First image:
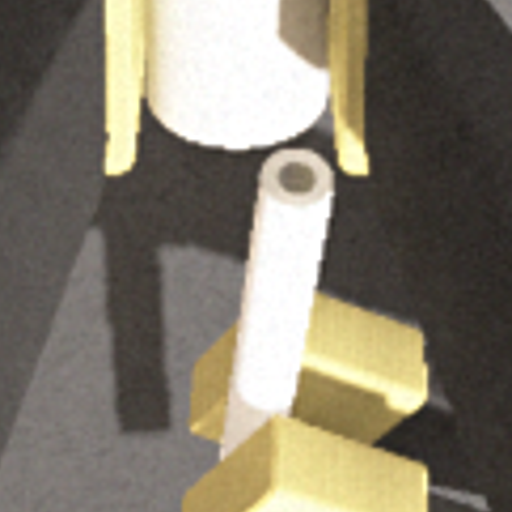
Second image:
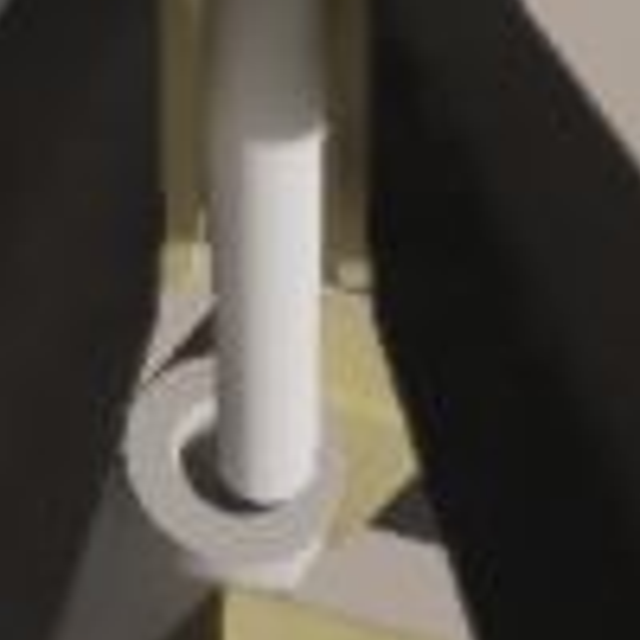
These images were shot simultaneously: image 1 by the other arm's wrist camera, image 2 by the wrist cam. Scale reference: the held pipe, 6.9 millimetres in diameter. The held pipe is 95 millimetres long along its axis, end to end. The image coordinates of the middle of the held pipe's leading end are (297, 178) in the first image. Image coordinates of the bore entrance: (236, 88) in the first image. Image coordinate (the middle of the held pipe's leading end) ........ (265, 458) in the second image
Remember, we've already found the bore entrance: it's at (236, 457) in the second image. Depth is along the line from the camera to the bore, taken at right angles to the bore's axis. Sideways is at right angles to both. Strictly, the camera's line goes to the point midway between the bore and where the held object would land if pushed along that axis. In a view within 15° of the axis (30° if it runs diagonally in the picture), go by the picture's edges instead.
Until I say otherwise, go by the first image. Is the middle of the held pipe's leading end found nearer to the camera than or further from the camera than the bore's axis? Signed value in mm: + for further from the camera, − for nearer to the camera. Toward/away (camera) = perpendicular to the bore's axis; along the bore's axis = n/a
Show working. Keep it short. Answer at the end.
The first image: tip at (297, 178), bore at (236, 88)
The second image: tip at (265, 458), bore at (236, 457)
Let g be the gap along the axis, d the offset away from the first image's camera, and s the offset to the right in the first image
s ≈ 5.8 mm
In the first image it looks 8.4 mm out along the axis: 0.8 g - 0.6 d + 0.01 s = 8.4
In the second image it looks 1.8 mm across the axis (right is positive): -0.93 d + 0.35 s = 1.8
Solving: g = 10.6 mm, d = 0.2 mm
Answer: 0.2
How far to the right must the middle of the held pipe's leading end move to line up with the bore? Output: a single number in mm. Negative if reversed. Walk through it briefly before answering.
Tip at (297, 178), bore at (236, 88)
Gap along the axis ≈ 10.6 mm
Pushed straight in, it lands at (298, 87)
Its miss has a component of 62.0 px to the right
Scale that way ≈ 10.75 px/mm
Offset = 62.0 / 10.75 = 5.8 mm
Answer: -5.8
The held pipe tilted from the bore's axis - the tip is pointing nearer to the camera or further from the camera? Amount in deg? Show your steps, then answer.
Tip at (297, 178)
30 mm back along its center line: (268, 347)
If it were straight, that would be at (293, 408)
The difference has a component of 53.4 px further from the camera
At about 7.25 px/mm, that's 53.4 / 7.25 = 7.4 mm
Its back end leans asin(7.4 / 30) = 14° that way, so its tip points nearer to the camera
Answer: Nearer, 14°
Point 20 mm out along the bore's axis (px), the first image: (237, 254)
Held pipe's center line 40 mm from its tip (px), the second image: (265, 73)
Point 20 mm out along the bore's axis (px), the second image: (304, 318)
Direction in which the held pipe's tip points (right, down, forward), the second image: [0.02, 0.77, 0.64]
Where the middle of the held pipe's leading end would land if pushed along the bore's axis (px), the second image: (230, 528)
